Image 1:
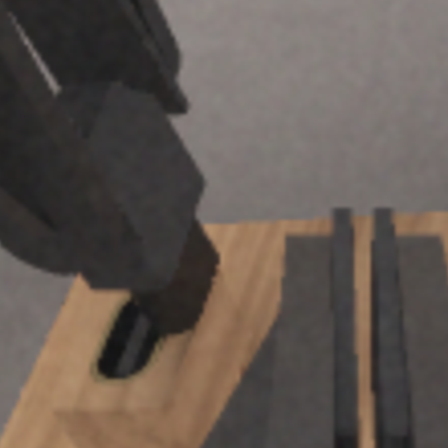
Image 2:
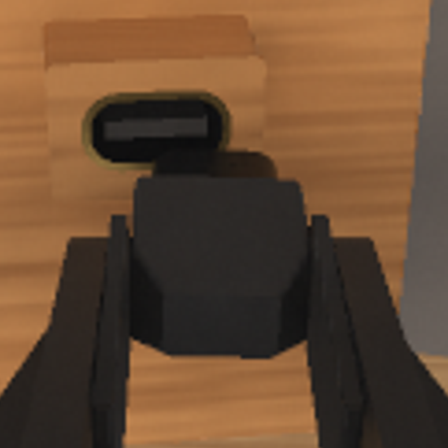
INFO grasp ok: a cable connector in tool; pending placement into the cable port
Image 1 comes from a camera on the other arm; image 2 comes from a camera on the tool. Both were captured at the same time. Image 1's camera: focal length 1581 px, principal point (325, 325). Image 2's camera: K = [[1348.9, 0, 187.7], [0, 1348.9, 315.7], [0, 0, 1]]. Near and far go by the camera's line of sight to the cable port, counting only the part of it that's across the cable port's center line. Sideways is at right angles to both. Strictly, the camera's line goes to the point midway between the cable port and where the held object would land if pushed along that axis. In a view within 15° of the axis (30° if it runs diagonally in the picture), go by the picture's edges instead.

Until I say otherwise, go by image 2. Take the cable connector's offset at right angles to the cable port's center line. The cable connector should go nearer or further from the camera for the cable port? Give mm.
Nearer, 7.3 mm.
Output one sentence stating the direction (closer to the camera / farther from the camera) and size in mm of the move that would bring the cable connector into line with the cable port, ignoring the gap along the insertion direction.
Move it 7.3 mm closer to the camera.
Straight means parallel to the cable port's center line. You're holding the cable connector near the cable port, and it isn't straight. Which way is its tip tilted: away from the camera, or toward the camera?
away
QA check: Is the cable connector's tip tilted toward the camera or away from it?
The tip is tilted 3° away from the camera.
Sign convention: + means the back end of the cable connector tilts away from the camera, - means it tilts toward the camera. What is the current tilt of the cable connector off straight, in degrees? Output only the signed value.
-3
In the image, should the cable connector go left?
Yes
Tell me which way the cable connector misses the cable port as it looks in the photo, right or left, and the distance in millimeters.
Right, 5.3 millimeters
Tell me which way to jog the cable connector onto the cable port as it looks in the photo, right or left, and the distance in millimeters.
Left, 5.3 millimeters
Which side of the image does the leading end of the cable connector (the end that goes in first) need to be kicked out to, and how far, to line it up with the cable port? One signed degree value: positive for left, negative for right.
6°
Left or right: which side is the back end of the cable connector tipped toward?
Left
